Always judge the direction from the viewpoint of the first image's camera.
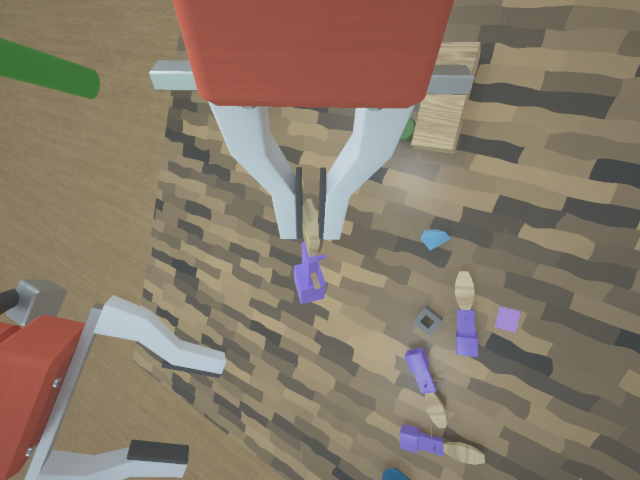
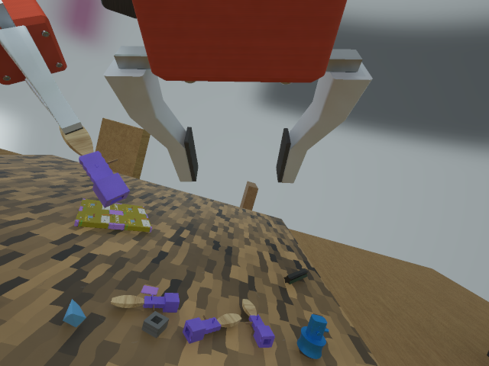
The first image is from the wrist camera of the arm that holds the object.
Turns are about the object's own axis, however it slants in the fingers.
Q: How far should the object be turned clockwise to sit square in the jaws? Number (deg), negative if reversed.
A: +16
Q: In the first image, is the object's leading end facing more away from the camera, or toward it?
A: Away
